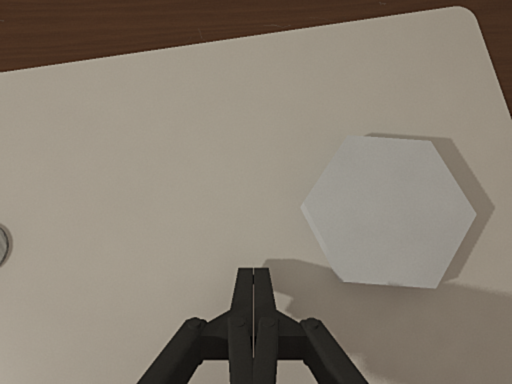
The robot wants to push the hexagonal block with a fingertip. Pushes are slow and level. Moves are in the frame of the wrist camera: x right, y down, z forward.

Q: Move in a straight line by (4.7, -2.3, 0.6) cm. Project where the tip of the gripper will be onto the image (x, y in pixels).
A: (357, 225)

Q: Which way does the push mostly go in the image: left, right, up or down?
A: right

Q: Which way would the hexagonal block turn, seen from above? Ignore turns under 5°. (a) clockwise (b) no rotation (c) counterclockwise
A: b
